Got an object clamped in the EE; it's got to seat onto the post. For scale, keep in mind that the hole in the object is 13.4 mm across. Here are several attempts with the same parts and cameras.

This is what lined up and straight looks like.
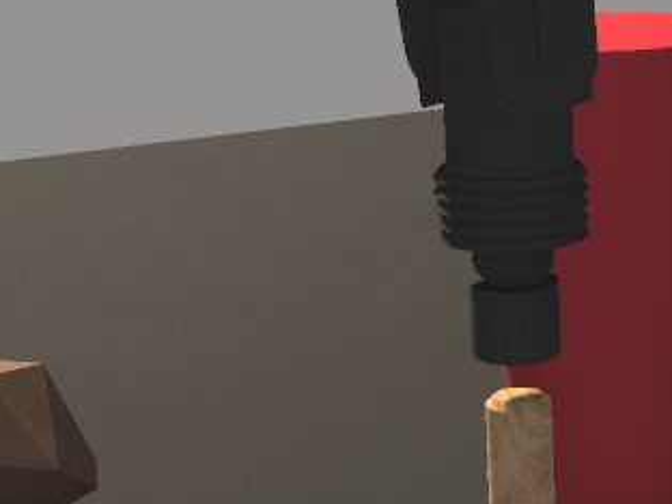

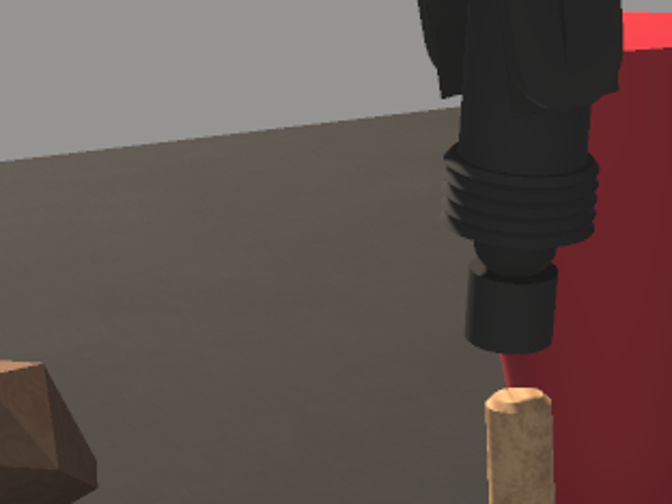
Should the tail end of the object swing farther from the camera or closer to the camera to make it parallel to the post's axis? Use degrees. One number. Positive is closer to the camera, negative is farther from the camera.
-5
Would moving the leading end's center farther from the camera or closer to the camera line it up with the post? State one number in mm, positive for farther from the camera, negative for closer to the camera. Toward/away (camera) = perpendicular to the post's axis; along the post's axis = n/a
-0.6
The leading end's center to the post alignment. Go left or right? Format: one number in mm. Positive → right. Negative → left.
1.5
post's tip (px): (518, 395)

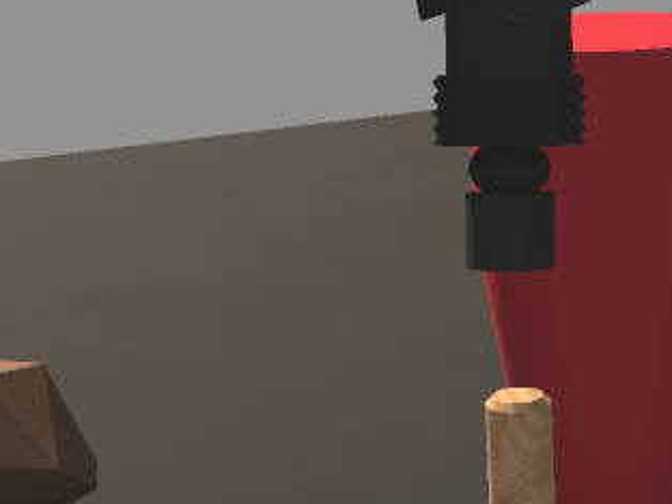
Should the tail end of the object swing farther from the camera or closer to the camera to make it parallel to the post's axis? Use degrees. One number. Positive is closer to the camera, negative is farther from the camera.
9
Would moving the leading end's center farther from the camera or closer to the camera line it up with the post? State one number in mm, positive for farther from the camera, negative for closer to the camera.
-1.7
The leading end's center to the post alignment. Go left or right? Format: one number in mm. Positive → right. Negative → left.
0.6
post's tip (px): (518, 395)
